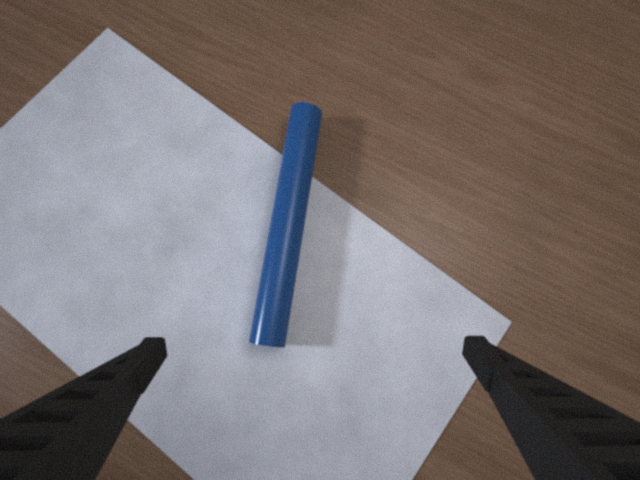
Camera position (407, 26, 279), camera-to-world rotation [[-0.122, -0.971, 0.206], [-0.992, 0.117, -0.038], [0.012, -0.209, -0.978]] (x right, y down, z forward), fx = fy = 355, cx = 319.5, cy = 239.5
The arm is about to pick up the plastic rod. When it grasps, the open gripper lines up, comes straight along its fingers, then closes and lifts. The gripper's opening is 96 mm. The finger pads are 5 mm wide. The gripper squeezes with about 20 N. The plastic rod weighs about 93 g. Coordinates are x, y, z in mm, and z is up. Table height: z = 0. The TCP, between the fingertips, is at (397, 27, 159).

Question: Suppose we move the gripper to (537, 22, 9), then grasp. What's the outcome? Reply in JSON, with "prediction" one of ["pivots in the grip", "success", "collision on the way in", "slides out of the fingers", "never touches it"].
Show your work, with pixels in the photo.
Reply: Open fingertips: (243, 154) and (360, 154)
Their height above the table: 9 mm
Way in: clear.
The fingers overlap it by 22 mm from their tips.
Width at the pads: 27 mm
Once gripped, the pads press on it about 10° from head-on.
Weight: about 93 g
Center of mass: (288, 219)
The pads can hold that.
Answer: {"prediction": "success"}
